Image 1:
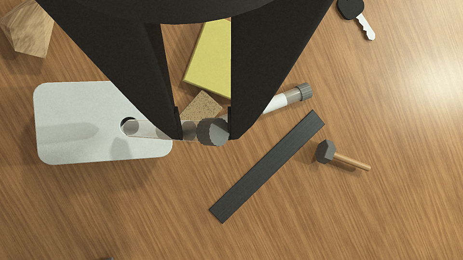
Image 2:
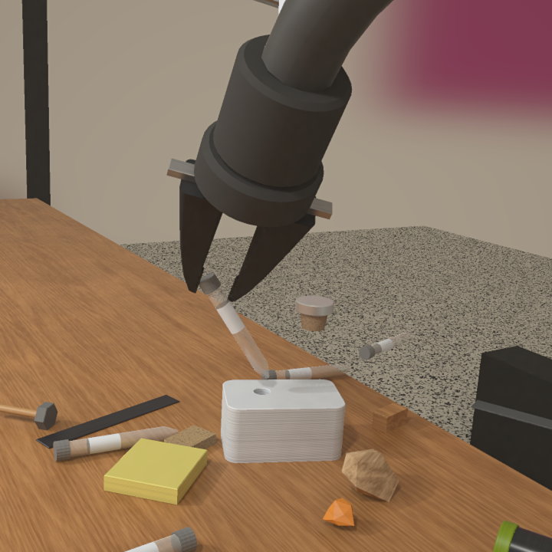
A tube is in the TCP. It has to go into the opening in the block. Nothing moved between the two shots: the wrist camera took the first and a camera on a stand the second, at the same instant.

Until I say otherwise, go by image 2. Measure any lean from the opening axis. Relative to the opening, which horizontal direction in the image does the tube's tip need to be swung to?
Left

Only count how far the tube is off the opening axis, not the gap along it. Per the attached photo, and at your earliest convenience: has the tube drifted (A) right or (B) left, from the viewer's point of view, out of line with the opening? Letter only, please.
A

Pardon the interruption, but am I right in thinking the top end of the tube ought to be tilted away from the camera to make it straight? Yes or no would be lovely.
Yes

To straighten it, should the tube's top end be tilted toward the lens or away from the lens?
Away from the lens, 6 degrees.
